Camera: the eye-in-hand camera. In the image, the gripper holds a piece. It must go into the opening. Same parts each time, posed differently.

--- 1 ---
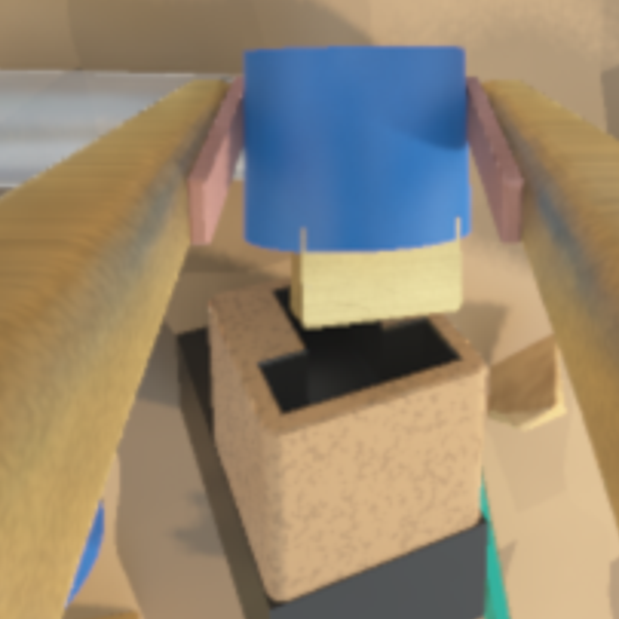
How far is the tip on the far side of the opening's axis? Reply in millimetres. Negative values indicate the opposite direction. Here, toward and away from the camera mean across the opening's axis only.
+1
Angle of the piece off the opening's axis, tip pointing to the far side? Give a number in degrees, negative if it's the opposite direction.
-19
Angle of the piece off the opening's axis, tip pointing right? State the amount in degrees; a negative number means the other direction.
+1
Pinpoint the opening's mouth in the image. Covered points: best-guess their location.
(339, 328)

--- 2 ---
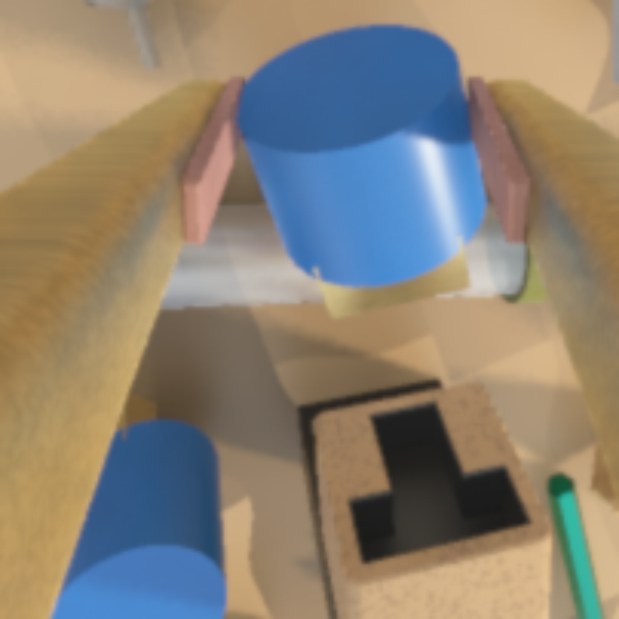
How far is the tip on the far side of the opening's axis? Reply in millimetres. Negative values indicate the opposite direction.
+14
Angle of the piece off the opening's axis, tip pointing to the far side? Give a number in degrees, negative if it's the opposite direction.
+13
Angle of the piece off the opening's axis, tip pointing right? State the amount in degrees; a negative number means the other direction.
+10
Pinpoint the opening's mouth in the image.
(423, 469)

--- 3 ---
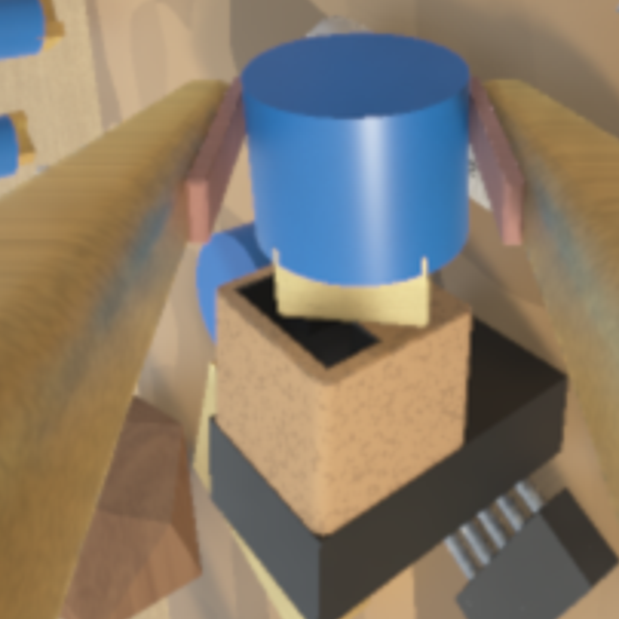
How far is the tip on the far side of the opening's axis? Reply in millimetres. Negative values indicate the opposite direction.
-3
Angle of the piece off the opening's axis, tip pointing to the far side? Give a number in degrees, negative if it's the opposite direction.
+8
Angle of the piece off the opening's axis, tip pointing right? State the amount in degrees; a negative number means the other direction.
+4
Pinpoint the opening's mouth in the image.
(341, 297)

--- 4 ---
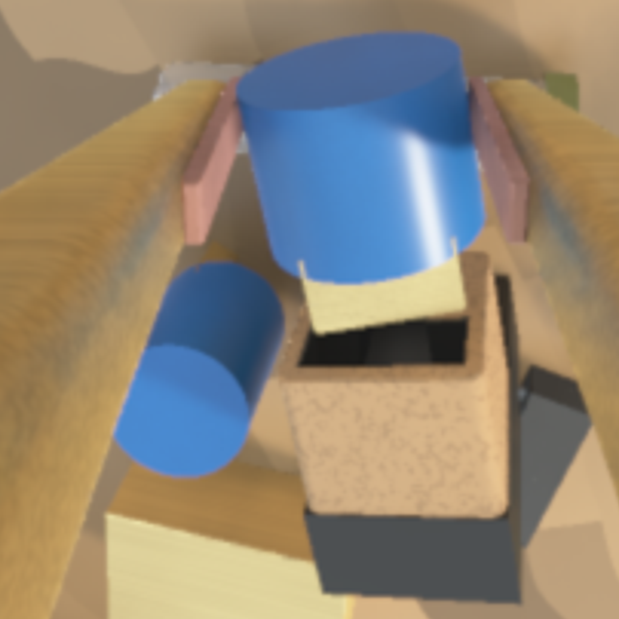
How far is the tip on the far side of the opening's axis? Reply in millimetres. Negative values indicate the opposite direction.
-3
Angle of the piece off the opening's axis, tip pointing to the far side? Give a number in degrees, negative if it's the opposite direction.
0
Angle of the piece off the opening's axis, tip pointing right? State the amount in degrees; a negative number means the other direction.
0
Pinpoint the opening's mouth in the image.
(390, 309)

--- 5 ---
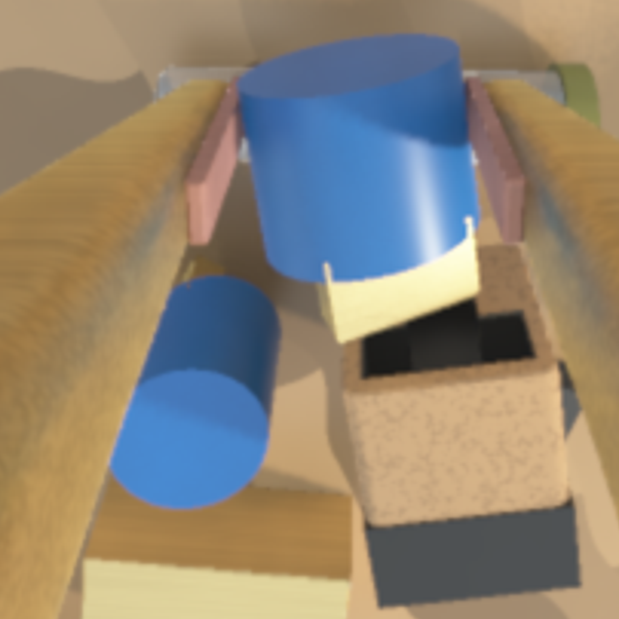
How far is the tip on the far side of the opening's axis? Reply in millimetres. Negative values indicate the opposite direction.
-3
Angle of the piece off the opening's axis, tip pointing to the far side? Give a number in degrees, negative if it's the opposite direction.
-7
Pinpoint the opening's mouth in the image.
(439, 309)
